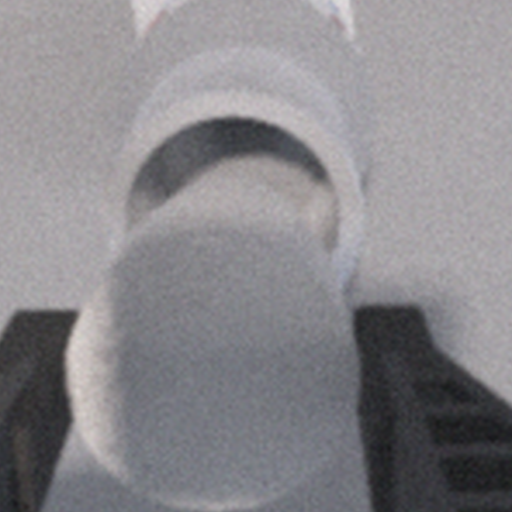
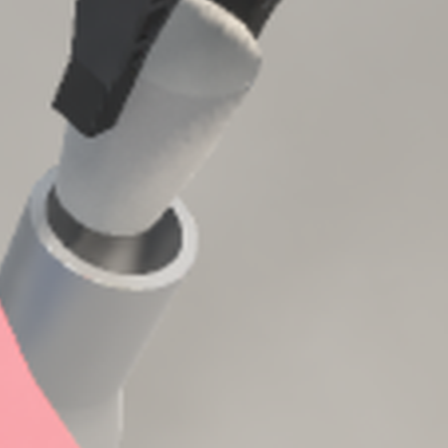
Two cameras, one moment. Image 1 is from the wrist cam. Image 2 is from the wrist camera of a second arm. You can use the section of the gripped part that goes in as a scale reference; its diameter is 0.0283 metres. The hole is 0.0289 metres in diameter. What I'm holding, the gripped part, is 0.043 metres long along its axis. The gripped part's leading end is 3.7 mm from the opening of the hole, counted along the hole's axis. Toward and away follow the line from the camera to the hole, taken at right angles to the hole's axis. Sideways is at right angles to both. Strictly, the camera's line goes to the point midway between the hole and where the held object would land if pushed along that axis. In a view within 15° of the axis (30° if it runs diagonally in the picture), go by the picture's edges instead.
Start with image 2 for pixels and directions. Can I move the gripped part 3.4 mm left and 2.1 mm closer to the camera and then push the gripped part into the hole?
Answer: Not yet. That move goes the wrong way. Move the gripped part 3.4 mm right and 2.1 mm closer to the camera. Then push it straight in.
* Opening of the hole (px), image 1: [233, 220]
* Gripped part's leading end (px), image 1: [229, 255]
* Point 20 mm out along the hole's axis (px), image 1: [227, 262]
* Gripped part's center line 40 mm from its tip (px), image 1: [214, 367]
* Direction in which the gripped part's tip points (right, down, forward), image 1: [-0.01, -0.20, 0.98]
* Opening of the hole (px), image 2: [114, 220]
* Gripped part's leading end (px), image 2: [107, 195]
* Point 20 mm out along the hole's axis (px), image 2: [146, 154]
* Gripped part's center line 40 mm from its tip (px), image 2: [175, 50]
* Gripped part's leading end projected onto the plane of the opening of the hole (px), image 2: [102, 207]
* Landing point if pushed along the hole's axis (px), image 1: [230, 248]

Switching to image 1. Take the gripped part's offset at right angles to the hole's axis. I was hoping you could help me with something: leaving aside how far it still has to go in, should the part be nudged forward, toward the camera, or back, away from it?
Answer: forward

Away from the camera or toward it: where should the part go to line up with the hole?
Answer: Toward it
